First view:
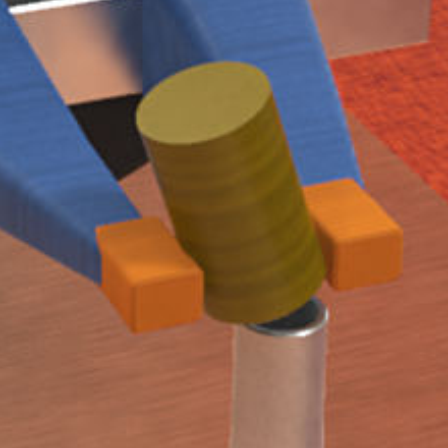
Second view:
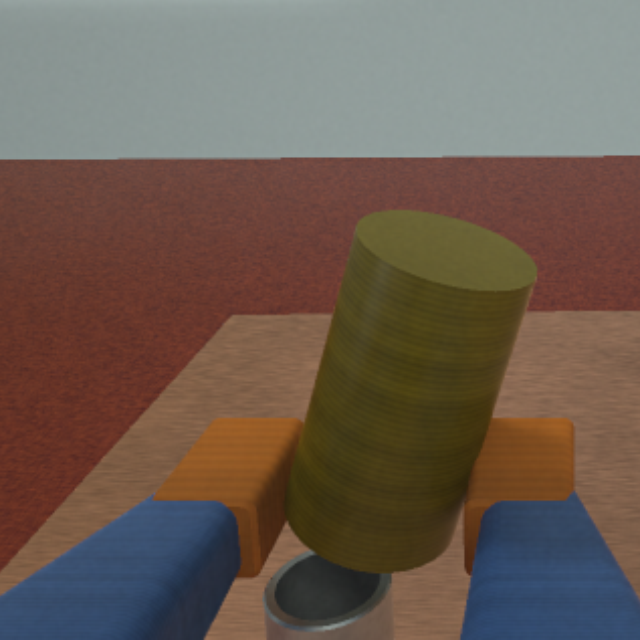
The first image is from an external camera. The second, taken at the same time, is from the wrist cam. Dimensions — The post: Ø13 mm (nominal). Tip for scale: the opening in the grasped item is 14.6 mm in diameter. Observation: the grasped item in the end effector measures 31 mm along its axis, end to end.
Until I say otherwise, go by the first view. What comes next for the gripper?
Swing the grasped item's rear end 16° to the right and 7° further from the camera, pivoting on its leading end. Shift the grasped item 2.8 mm to the right and 4.0 mm further from the camera. Then guide it straight on.

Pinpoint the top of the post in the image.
(281, 310)

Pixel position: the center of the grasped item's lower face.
(261, 283)

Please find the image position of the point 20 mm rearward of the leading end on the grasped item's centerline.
(224, 167)

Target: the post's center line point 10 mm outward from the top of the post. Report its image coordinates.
(283, 248)

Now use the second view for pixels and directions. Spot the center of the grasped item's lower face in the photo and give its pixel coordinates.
(371, 511)

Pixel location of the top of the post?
(328, 582)

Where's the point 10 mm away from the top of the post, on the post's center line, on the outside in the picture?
(322, 497)

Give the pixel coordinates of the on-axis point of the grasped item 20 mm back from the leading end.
(420, 344)

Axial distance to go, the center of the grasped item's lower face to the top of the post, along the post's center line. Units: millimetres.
6.7 mm

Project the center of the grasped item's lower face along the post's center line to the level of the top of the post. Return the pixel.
(374, 567)

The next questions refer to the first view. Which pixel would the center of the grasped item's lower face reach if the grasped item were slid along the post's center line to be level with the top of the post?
(260, 324)
